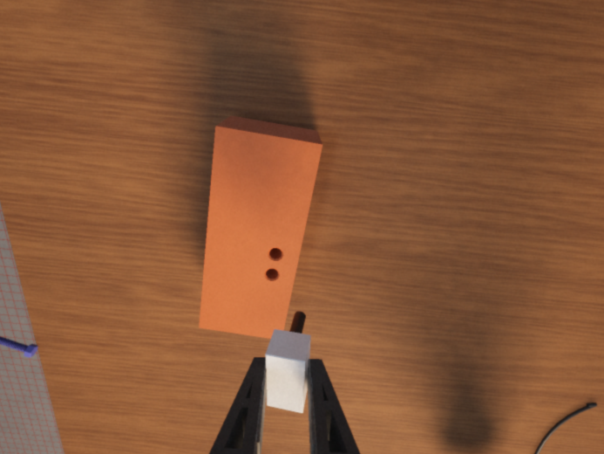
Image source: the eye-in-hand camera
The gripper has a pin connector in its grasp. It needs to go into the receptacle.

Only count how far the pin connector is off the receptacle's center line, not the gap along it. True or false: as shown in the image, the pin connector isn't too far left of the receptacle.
True

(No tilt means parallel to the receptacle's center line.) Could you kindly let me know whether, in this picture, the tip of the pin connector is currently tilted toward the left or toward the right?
The tip is tilted toward the right.

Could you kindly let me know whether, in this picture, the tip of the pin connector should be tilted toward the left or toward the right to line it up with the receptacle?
The tip should be tilted toward the left.

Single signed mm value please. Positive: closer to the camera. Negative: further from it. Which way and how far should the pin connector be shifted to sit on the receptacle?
6

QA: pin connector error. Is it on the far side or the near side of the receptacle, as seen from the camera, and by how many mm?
Far side, 6 mm

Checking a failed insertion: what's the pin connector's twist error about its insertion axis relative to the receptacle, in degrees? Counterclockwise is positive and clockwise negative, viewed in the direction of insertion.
9°

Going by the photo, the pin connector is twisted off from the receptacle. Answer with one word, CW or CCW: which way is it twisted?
CCW

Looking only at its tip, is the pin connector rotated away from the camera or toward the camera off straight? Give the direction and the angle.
Toward the camera, 3°

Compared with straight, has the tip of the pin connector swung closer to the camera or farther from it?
closer
